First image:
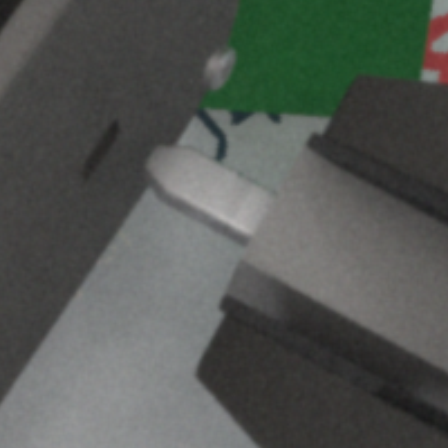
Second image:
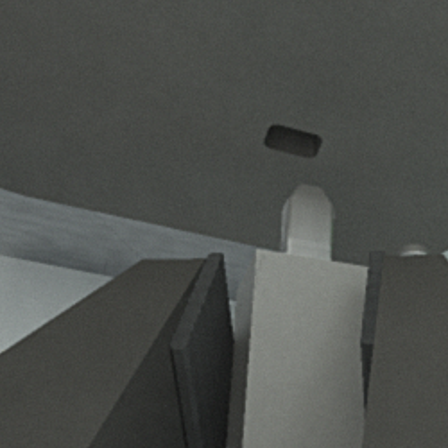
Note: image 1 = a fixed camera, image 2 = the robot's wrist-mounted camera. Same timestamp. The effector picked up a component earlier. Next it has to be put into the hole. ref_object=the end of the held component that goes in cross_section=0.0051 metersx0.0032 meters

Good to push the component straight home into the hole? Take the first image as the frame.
Not yet. Swing the component's back end 10 deg toward the viewer, pivoting on its tip. Move the component 1.4 mm toward the bottom of the picture and 4.2 mm toward the viewer. Then guide it straight in.

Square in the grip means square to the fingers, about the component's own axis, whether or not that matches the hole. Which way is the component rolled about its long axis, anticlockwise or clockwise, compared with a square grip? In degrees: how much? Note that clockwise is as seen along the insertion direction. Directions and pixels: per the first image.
21 deg clockwise
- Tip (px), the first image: (150,159)
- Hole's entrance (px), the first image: (100,150)
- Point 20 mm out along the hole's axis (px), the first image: (299,258)
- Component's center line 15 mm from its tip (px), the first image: (299,241)
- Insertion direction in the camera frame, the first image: [-0.85, -0.48, 0.22]
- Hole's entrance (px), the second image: (293,141)
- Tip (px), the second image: (309,189)
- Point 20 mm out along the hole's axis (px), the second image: (279,287)
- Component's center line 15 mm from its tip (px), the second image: (303,311)
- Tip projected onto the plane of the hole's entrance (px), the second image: (311,168)
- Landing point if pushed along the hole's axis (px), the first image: (119,143)

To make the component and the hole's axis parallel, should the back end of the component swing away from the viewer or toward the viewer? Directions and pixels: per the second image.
Toward

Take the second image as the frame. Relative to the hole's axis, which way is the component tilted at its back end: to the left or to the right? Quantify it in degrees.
2 deg right

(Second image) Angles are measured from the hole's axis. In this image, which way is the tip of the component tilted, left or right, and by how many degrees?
Left, 2 degrees
